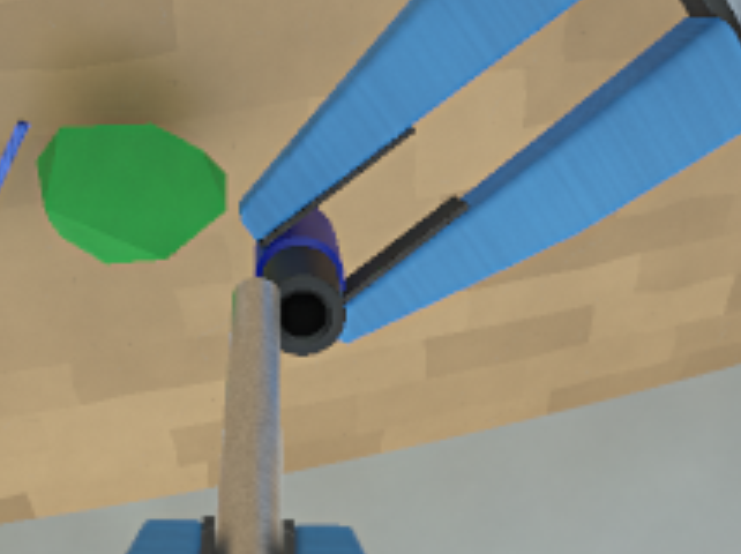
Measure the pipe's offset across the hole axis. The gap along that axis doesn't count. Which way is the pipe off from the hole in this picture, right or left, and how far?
Left, 9.3 mm

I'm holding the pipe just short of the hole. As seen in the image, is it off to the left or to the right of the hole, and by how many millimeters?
To the left, 9.3 mm

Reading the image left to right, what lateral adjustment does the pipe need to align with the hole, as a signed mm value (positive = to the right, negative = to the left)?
+9.3 mm

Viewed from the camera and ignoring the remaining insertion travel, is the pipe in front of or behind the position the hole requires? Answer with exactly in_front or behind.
in_front

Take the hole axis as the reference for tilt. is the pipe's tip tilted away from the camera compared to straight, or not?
no
